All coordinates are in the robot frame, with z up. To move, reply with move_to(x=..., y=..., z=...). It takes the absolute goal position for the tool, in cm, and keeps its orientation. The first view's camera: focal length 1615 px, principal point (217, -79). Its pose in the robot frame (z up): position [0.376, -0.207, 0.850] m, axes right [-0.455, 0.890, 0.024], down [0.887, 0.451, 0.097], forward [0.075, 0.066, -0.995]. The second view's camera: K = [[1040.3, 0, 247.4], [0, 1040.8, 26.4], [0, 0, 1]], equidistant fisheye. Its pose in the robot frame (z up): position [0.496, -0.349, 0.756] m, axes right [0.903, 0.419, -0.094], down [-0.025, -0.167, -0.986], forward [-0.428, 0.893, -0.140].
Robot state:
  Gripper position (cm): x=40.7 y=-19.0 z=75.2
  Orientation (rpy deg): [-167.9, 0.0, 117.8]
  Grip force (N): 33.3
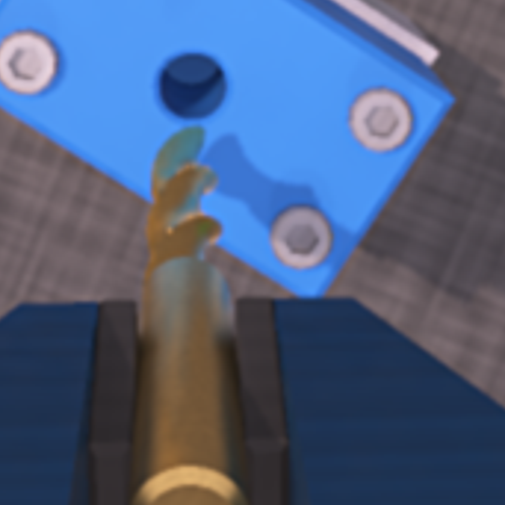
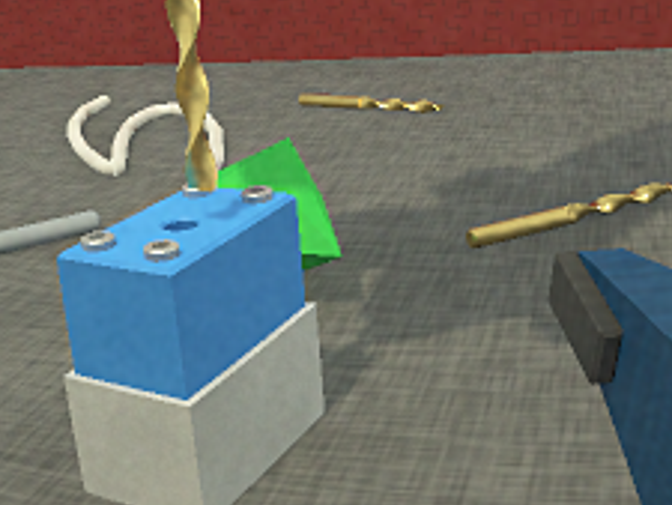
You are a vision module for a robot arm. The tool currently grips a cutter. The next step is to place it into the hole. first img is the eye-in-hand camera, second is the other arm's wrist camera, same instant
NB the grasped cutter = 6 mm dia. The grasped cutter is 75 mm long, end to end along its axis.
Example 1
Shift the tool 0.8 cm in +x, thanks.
move_to(x=41.5, y=-19.0, z=75.2)
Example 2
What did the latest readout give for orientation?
[-167.9, 0.0, 117.8]
